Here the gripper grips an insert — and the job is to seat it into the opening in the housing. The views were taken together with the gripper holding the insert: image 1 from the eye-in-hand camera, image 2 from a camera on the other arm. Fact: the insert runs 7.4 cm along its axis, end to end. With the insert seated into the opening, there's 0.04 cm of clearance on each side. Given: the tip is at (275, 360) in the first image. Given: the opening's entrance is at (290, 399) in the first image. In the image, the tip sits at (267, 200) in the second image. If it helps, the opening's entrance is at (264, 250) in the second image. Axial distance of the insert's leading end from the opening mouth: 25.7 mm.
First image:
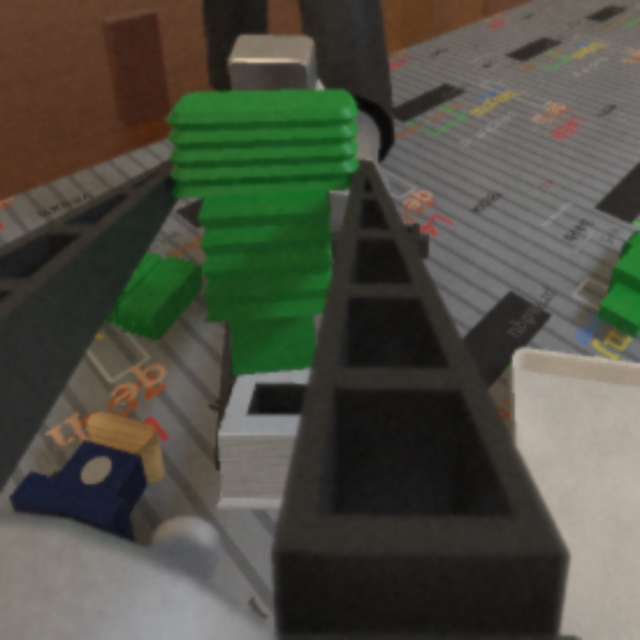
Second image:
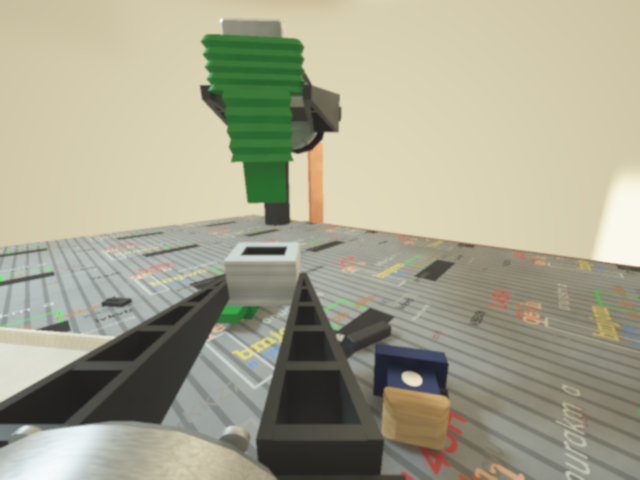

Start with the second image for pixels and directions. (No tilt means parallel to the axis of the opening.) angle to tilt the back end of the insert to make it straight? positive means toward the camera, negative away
-2°
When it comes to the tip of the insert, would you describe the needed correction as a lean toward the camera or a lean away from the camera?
Toward
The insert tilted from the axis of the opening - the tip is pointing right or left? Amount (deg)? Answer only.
0°
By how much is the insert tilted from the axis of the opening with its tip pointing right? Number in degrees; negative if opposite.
0
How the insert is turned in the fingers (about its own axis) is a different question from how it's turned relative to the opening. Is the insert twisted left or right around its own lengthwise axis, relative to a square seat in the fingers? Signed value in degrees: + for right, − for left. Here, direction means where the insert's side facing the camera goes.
9
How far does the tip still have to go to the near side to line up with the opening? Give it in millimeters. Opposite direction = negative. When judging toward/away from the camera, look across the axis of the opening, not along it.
12.3
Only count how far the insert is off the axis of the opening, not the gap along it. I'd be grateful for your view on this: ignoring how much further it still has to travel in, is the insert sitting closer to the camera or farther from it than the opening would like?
farther
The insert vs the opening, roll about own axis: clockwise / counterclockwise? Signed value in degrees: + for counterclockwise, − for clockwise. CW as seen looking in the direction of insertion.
9
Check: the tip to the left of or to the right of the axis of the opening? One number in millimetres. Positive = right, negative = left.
3.8
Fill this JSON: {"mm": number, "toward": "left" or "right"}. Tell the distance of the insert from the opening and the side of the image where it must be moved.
{"mm": 3.8, "toward": "left"}
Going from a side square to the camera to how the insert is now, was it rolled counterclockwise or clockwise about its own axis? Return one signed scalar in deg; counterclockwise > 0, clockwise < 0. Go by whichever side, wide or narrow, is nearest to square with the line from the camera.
-3
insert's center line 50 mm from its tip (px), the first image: (269, 190)
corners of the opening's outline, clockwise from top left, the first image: (257, 385), (328, 385), (324, 413), (249, 412)
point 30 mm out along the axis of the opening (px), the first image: (287, 315)
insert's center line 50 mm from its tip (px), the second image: (259, 101)
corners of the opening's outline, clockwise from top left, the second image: (247, 247), (285, 247), (283, 254), (242, 254)
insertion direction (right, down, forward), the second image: [0.00, 0.93, 0.37]
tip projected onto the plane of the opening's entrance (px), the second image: (270, 242)
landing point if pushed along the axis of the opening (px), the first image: (278, 434)
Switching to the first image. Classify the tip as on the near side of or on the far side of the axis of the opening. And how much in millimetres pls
near side, 12.3 mm
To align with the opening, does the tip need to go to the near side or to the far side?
far side
